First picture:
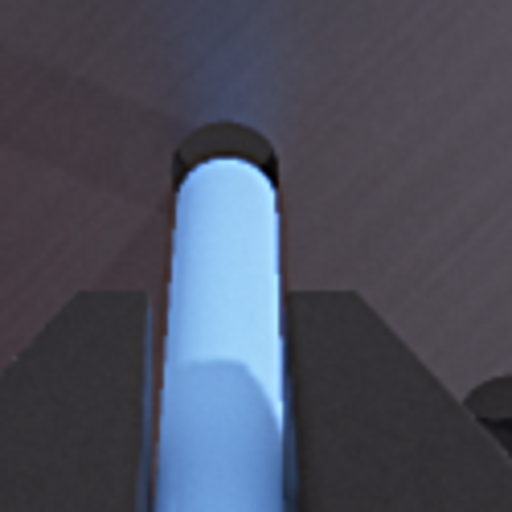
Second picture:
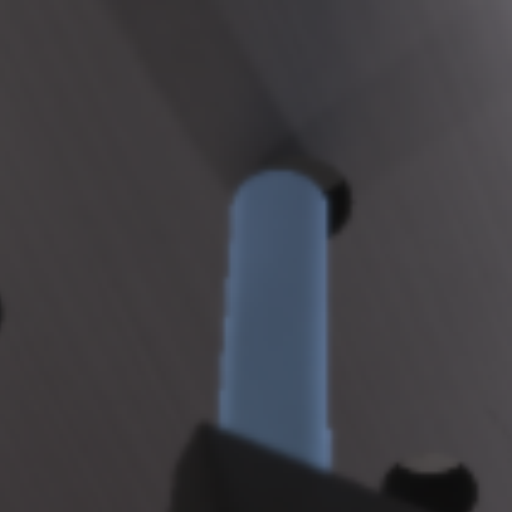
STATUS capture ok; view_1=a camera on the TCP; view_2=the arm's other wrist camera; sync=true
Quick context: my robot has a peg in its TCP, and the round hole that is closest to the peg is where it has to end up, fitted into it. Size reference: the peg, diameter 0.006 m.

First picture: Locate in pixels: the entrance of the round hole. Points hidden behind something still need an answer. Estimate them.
[225, 172]
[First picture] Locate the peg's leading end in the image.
[226, 205]
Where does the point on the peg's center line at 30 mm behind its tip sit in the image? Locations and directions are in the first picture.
[220, 450]
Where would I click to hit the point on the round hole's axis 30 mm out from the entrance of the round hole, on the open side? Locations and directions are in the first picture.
[227, 419]
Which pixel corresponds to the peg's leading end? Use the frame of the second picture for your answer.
[279, 211]
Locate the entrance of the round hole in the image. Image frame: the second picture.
[300, 201]
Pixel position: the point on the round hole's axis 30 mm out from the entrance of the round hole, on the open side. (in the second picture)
[277, 492]
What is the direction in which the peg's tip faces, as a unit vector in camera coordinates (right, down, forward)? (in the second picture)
[0.03, -0.52, 0.86]
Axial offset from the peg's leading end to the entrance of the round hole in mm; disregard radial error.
2 mm
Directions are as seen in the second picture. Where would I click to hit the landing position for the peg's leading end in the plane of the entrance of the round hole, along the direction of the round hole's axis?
[281, 194]
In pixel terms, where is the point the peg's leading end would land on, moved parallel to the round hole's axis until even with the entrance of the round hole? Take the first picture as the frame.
[226, 191]
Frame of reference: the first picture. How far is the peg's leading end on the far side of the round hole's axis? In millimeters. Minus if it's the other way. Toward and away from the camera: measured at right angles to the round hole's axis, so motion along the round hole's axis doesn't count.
1
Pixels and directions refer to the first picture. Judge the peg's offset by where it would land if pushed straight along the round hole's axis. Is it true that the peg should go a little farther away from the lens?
No
